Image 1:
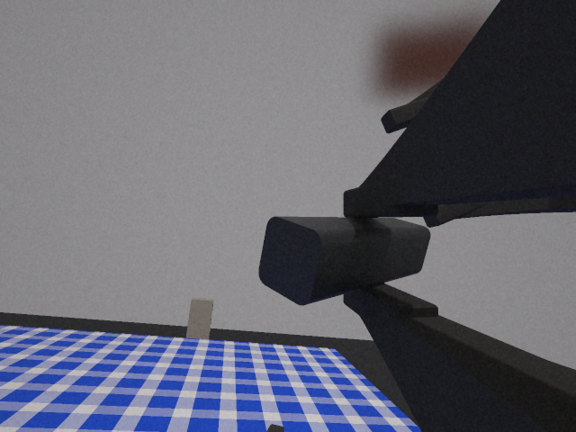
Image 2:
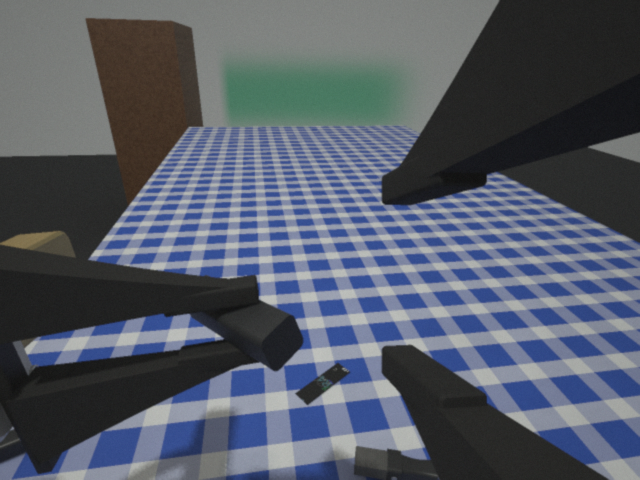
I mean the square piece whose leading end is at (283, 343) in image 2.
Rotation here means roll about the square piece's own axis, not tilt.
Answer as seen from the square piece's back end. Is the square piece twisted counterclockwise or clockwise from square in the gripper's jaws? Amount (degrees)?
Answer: 15° clockwise
